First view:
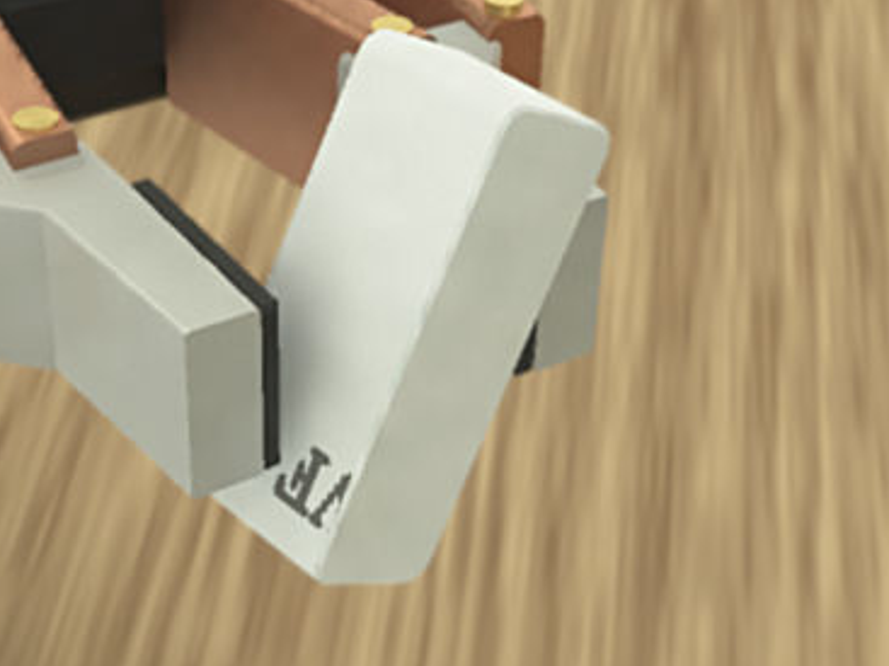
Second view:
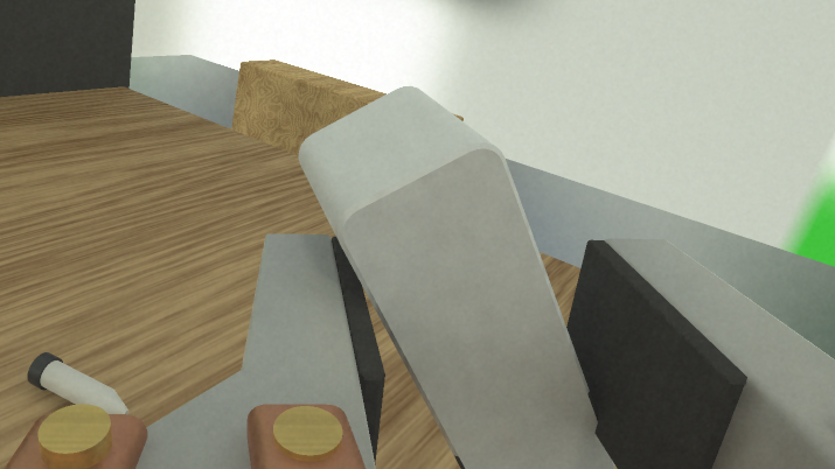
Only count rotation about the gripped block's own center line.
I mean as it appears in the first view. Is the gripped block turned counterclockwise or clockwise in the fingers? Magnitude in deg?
Clockwise, 28.3°
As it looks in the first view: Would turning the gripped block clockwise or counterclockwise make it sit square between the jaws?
Counterclockwise
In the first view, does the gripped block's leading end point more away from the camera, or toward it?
Toward
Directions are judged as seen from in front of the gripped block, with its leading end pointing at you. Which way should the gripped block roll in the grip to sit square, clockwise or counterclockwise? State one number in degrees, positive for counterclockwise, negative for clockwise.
+28.3
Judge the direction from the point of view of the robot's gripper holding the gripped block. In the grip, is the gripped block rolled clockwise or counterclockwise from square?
Counterclockwise
